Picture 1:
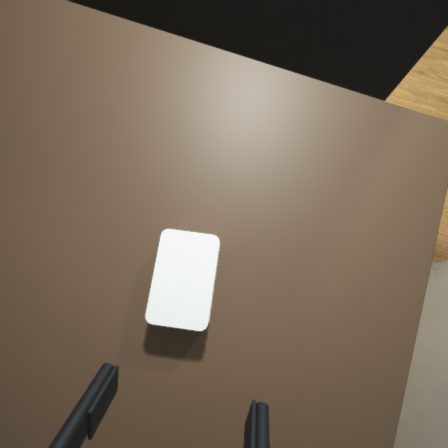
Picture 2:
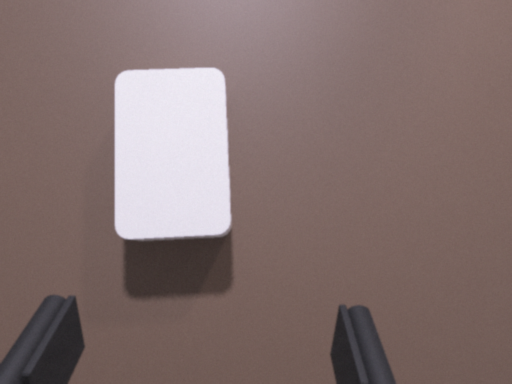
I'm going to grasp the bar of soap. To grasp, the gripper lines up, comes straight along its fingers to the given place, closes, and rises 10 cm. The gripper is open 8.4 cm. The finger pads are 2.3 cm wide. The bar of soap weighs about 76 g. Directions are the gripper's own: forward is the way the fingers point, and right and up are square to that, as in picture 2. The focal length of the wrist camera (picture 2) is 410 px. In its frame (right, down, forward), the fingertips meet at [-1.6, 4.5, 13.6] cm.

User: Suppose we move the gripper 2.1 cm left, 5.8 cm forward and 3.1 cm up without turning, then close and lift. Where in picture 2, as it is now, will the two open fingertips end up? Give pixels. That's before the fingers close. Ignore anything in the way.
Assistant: [73, 165] and [271, 173]

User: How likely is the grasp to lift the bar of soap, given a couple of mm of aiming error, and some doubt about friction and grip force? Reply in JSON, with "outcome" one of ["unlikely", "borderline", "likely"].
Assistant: {"outcome": "unlikely"}
